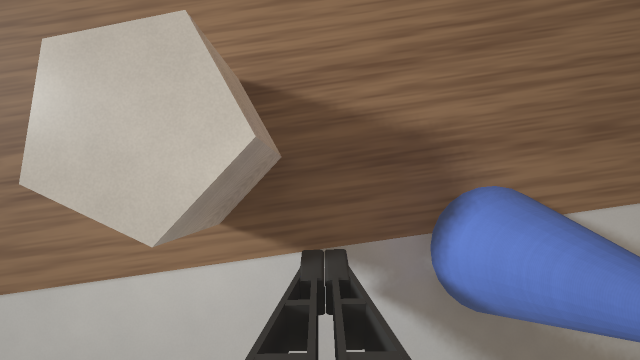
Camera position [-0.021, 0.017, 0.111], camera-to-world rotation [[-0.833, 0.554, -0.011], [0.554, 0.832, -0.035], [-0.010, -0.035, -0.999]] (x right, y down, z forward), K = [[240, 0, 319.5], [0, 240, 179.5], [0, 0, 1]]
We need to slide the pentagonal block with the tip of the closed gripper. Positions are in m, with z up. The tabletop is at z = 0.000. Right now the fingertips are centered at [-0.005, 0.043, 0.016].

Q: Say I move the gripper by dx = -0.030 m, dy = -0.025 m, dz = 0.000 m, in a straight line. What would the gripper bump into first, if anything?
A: Nothing

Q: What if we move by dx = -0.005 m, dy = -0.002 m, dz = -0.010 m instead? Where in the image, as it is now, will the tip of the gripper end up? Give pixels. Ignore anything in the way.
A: [331, 248]
